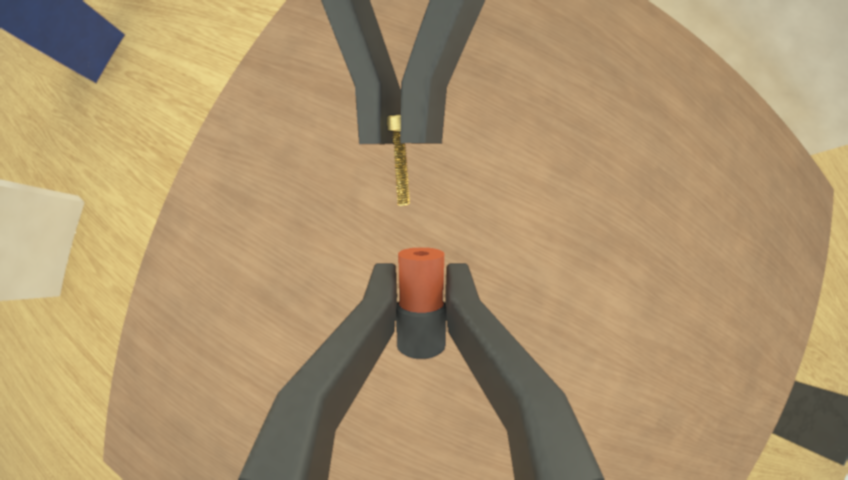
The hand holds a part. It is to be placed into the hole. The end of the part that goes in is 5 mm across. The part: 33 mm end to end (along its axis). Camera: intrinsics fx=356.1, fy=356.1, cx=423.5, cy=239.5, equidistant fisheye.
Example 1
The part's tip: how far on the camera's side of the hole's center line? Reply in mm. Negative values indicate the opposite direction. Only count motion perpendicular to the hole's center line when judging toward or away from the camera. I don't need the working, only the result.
-2
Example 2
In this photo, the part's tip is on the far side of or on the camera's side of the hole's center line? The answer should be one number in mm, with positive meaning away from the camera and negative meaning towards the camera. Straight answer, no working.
2
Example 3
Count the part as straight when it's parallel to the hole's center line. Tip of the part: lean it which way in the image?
Left
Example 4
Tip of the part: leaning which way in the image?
Right
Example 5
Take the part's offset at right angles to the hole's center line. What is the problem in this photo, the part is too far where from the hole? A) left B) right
A
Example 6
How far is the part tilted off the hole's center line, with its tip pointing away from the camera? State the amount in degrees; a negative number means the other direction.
6.8
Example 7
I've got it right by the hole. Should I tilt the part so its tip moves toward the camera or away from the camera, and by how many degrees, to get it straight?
Tip toward the camera, 6.8°
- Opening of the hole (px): [421, 253]
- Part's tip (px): [403, 204]
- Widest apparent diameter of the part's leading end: 13 px
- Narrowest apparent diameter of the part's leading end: 3 px
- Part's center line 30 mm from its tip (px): [398, 124]
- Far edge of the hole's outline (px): [421, 251]
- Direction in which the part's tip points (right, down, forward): [0.05, 0.93, 0.36]
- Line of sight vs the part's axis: 74.9°
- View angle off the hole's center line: 73.6°
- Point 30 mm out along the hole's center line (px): [421, 174]
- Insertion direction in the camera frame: [0.00, 0.97, 0.25]
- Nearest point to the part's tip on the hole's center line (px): [421, 204]
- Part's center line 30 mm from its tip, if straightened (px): [403, 124]
